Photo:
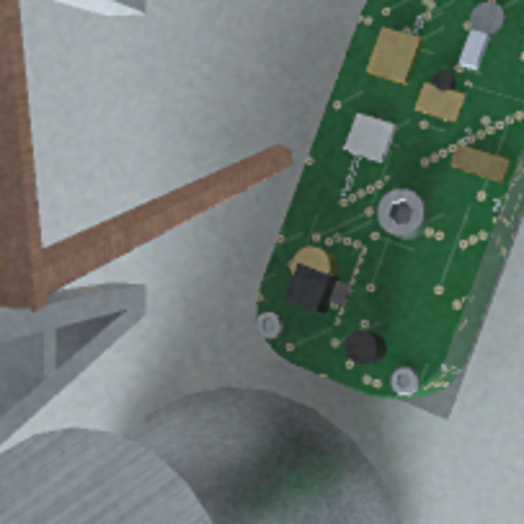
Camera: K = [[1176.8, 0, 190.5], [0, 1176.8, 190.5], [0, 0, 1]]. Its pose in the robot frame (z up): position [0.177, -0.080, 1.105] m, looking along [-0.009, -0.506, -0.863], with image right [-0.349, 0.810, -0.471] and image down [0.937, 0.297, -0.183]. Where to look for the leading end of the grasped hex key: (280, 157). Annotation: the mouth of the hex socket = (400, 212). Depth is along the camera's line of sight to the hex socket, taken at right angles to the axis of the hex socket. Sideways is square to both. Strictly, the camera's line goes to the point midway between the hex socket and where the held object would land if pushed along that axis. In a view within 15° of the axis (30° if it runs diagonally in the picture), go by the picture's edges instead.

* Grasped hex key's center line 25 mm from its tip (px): (225, 184)
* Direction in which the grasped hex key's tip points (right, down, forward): [0.35, -0.16, 0.92]
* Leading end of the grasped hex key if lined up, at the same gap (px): (310, 158)

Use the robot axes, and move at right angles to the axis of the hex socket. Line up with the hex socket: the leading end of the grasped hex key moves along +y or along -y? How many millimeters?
4.5 mm +y

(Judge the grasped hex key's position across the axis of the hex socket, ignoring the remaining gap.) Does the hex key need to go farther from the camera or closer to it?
Closer to the camera, by 4.2 mm.

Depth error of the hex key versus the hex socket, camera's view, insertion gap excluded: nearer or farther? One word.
farther

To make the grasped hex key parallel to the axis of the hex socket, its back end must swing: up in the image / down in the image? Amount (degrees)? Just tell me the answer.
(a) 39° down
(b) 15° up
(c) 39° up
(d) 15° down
b

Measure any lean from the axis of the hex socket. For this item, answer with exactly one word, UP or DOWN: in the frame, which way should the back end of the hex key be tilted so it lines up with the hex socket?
UP

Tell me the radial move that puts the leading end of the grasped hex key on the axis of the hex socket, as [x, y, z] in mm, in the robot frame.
[-1.3, 4.5, -0.4]

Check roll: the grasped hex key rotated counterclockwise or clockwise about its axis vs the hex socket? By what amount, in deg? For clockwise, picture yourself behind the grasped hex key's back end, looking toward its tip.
Unclear from this view: probably between 4° counterclockwise and 32° counterclockwise. A closer look or another angle would help.

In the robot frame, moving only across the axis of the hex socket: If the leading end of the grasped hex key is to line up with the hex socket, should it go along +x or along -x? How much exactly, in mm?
1.3 mm -x

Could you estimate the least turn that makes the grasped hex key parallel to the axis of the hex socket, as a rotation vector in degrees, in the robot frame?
[8, -17, 2]

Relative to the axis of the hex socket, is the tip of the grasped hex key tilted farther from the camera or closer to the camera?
Farther

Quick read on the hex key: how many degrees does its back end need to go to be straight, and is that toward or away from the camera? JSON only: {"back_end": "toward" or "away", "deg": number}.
{"back_end": "away", "deg": 11}
